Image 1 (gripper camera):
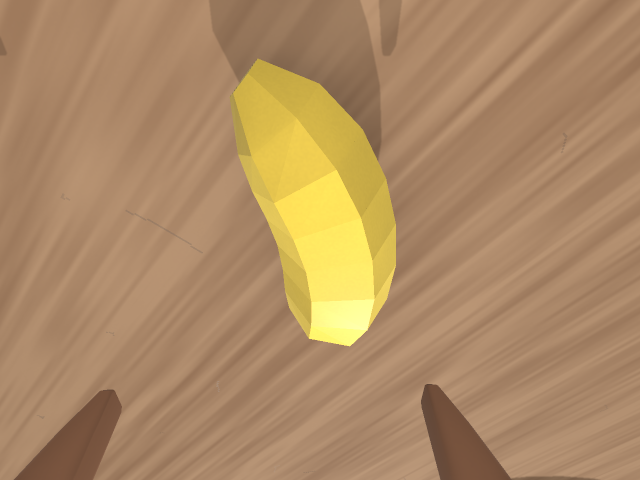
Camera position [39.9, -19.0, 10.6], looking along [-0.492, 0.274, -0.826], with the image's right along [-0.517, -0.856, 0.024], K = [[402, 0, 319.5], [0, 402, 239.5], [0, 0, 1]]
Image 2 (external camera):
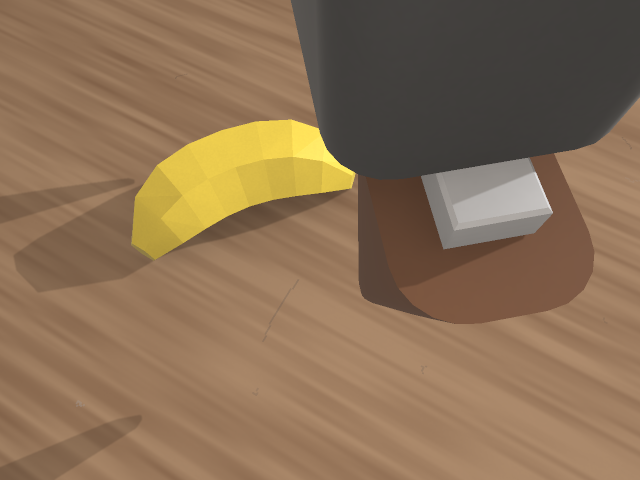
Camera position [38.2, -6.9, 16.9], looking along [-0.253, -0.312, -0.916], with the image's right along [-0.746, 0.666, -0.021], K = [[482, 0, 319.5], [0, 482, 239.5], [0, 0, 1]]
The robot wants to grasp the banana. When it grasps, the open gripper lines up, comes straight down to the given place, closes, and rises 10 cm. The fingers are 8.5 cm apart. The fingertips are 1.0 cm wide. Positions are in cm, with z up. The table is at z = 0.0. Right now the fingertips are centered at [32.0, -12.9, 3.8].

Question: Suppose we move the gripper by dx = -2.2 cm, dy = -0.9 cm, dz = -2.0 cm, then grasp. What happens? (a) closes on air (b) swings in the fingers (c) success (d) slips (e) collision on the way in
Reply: a

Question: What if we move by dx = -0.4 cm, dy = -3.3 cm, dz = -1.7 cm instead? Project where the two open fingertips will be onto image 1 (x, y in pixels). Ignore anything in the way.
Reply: [231, 317] and [515, 313]
